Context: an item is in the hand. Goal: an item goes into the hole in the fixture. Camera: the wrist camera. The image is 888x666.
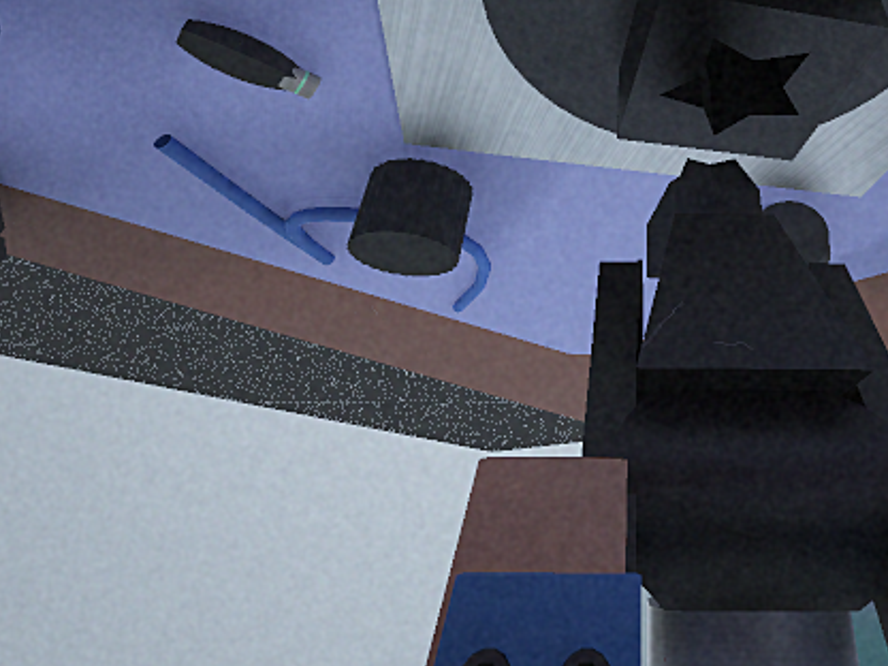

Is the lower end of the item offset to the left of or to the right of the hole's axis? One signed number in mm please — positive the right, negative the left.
-7.9
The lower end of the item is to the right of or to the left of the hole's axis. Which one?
Left
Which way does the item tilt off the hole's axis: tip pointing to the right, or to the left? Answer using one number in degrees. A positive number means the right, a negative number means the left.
0.3
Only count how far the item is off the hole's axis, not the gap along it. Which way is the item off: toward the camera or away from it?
Away from the camera, 12.3 mm.
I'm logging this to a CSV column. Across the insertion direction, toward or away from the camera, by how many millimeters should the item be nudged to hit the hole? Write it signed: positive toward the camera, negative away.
12.3
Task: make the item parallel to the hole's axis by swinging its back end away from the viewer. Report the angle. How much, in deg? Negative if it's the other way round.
-0.6
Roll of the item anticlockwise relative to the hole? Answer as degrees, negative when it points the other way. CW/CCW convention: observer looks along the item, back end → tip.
11.1
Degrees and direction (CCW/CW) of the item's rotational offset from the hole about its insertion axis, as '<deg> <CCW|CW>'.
11.1 CCW
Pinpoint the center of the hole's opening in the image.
(738, 90)
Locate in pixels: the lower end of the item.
(707, 175)
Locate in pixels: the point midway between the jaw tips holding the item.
(717, 302)
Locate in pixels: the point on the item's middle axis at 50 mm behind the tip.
(727, 450)
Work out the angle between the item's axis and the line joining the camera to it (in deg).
58.6°
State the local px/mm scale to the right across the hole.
5.0
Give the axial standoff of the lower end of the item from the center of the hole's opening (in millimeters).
11.8 mm
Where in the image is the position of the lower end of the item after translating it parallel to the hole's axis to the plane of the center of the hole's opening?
(704, 129)
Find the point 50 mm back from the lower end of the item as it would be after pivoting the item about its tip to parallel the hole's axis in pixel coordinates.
(728, 449)
